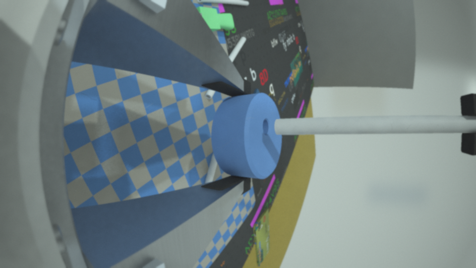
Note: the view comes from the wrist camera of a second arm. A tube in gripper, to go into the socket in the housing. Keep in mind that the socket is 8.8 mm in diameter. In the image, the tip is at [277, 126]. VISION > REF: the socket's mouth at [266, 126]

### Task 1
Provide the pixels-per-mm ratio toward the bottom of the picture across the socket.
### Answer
1.8

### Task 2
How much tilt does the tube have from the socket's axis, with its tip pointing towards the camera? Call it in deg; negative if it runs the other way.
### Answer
0

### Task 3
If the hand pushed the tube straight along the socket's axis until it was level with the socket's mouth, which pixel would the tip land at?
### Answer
[259, 127]

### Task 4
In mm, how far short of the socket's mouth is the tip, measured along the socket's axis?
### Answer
10 mm

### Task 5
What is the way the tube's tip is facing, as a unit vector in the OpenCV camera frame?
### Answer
[-0.84, 0.01, 0.54]

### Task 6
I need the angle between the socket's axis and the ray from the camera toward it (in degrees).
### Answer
66 degrees

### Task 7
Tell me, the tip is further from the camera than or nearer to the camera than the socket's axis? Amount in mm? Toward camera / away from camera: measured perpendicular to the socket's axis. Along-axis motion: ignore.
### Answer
nearer, 10 mm

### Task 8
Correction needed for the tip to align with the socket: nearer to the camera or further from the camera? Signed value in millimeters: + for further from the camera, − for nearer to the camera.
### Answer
10

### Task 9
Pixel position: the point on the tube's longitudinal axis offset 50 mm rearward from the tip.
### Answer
[379, 124]
